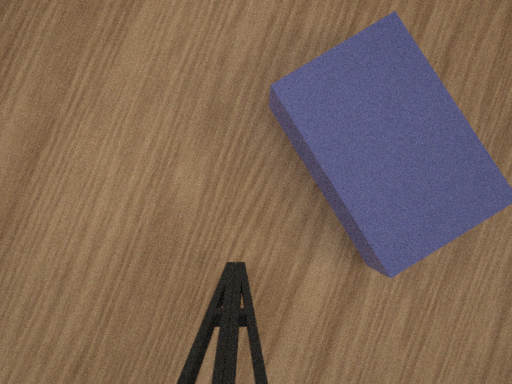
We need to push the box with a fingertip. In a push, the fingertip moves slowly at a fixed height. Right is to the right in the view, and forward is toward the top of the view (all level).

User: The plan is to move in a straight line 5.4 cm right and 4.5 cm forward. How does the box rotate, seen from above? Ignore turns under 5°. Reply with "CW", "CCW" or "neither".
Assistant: neither

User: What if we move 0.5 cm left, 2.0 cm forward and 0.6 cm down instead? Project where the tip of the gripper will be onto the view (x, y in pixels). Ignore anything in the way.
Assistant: (226, 219)

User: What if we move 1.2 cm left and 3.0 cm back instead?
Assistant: (208, 337)

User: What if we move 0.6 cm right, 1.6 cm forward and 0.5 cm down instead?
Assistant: (249, 229)
